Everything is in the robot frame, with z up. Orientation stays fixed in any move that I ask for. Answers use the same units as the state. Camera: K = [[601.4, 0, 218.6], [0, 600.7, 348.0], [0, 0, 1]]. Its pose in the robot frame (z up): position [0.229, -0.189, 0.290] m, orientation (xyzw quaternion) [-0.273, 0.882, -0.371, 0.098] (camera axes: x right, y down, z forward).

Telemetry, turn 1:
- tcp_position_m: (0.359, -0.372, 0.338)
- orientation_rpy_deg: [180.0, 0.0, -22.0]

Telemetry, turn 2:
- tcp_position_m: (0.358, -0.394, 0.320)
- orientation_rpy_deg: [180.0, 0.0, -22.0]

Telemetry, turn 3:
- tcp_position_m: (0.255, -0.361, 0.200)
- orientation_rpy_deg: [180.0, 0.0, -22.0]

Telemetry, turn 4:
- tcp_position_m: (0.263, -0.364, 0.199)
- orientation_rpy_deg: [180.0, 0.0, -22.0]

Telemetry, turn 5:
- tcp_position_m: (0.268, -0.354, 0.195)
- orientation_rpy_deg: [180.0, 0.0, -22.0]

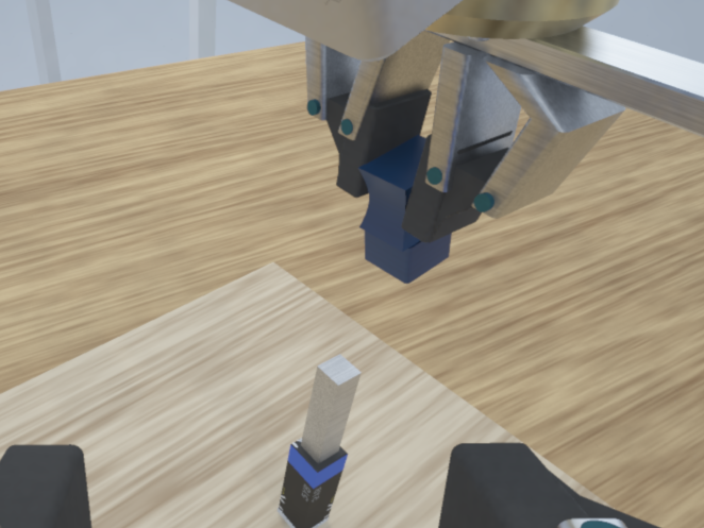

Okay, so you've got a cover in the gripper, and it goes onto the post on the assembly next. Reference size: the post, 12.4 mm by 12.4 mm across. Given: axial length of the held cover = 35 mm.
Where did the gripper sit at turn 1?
(0.359, -0.372, 0.338)

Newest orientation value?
[180.0, 0.0, -22.0]

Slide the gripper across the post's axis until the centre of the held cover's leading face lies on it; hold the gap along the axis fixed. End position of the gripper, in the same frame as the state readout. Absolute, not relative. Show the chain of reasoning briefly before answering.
Now at (0.268, -0.354, 0.195)
Move by (0.012, 0.002, 0.000)
x: 0.268 + 0.012 = 0.280
y: -0.354 + 0.002 = -0.352
z: 0.195 + 0.000 = 0.195
Answer: (0.280, -0.352, 0.195)

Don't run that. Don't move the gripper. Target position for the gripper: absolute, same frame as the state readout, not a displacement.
(0.268, -0.354, 0.195)
